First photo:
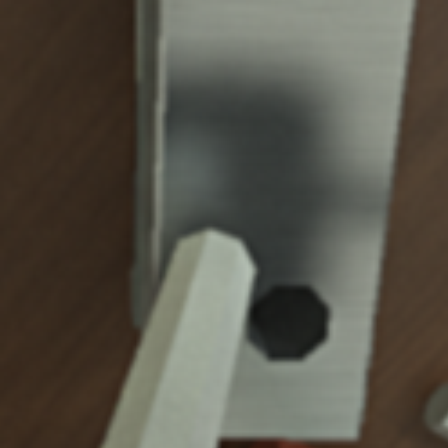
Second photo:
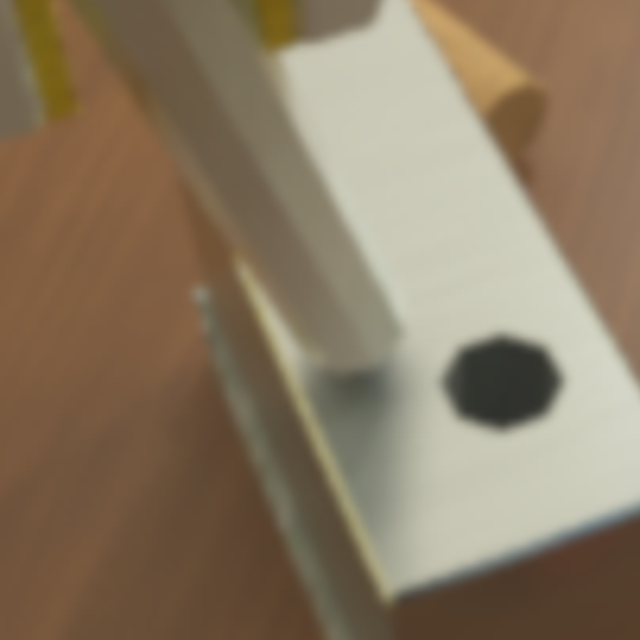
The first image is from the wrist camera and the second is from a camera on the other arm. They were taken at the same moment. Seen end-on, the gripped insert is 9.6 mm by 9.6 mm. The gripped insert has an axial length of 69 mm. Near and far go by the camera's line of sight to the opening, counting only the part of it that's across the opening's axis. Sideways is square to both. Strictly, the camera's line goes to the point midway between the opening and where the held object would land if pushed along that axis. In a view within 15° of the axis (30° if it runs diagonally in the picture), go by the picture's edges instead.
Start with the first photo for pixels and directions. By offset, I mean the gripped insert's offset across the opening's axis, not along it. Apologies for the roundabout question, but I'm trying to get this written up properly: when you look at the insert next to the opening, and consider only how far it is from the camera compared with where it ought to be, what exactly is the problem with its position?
It's too close to the camera
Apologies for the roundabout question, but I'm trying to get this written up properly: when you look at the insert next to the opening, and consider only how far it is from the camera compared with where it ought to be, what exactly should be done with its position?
Move it farther from the camera
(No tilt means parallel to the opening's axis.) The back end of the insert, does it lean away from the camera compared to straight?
Yes
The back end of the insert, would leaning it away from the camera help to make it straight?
No
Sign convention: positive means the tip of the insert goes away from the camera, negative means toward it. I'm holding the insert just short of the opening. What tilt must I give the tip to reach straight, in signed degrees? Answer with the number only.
5
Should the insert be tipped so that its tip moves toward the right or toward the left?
Its tip should move toward the left.
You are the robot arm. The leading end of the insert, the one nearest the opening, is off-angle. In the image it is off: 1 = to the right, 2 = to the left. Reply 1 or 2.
1
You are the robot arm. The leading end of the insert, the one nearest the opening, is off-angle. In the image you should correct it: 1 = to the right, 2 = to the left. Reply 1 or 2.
2
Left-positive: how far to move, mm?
-6.6 mm
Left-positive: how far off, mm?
6.6 mm
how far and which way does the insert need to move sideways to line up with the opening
6.6 mm right
